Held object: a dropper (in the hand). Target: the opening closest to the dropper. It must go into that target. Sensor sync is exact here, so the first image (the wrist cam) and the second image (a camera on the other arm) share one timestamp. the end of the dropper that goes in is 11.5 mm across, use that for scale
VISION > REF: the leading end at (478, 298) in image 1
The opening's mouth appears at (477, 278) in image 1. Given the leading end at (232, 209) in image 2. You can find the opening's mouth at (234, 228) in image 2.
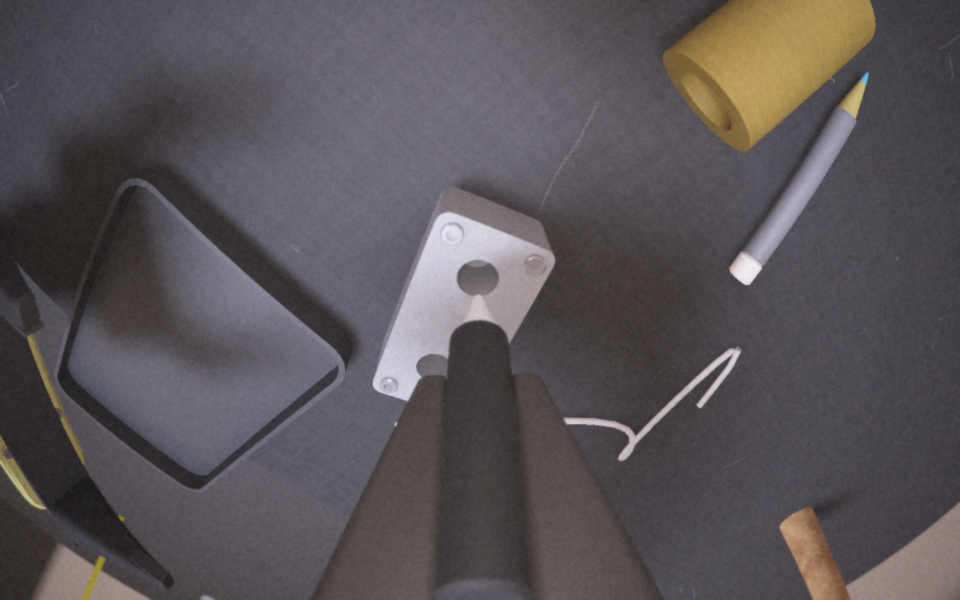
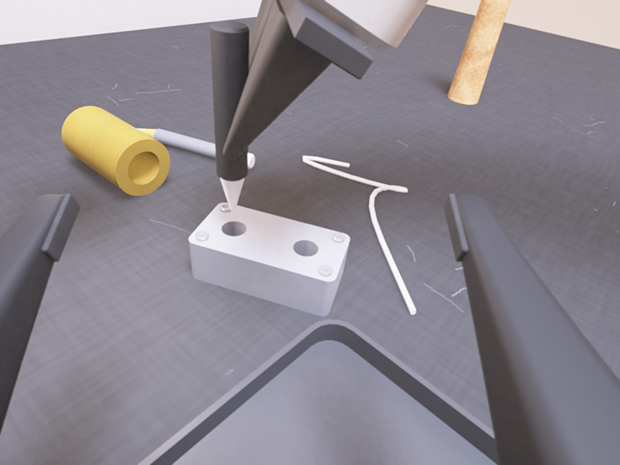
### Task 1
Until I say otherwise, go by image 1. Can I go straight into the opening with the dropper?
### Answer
Yes. It's lined up and straight, so guide it straight in.

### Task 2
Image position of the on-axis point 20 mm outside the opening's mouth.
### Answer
(478, 317)

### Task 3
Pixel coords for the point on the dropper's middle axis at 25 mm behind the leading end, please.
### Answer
(479, 357)

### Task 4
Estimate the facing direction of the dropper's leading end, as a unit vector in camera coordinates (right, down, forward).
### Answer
[-0.01, -0.53, 0.85]

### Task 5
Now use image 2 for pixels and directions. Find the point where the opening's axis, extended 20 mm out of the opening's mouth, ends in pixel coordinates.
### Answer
(233, 194)

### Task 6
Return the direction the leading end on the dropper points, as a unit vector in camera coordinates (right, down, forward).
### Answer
[-0.10, 0.78, 0.62]

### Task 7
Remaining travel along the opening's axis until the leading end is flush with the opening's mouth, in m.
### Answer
0.0116 m

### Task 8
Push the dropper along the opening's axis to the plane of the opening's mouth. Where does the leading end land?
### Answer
(233, 228)

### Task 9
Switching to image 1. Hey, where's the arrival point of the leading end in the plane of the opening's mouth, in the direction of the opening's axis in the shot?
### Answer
(477, 277)
